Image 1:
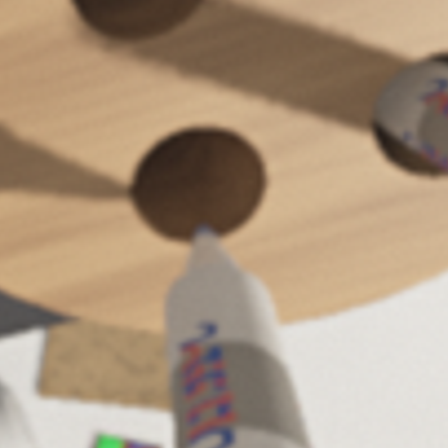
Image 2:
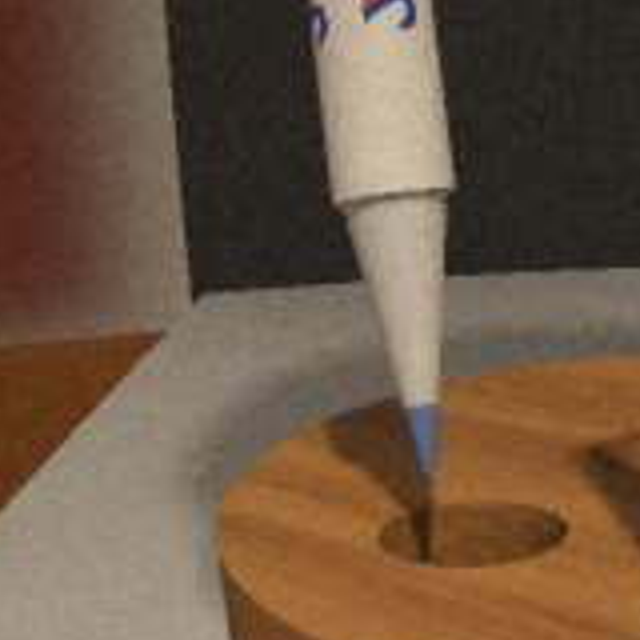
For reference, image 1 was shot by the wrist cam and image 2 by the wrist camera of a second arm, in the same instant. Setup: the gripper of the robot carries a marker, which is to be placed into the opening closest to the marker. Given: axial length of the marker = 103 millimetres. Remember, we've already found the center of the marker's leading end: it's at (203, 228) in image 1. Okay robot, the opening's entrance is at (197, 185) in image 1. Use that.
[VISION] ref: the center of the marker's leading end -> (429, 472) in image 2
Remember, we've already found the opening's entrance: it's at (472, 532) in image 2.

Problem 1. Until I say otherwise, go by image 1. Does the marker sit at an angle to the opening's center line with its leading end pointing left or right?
Right

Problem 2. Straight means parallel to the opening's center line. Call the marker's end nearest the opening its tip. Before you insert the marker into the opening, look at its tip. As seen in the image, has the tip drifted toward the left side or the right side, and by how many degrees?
The right side, 12 degrees

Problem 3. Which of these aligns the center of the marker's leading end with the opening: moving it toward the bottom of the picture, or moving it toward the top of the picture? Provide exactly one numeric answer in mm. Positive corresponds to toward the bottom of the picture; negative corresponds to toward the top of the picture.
-4.0
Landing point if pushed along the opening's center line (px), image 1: (190, 210)
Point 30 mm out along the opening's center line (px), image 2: (455, 226)
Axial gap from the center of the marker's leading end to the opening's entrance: 6.7 mm
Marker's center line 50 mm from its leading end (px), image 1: (234, 408)
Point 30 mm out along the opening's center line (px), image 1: (268, 275)
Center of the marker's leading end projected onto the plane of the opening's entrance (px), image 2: (433, 538)

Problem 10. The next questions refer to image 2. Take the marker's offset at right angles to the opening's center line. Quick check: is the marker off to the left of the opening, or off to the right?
It's off to the left.

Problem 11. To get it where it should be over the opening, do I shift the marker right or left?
right
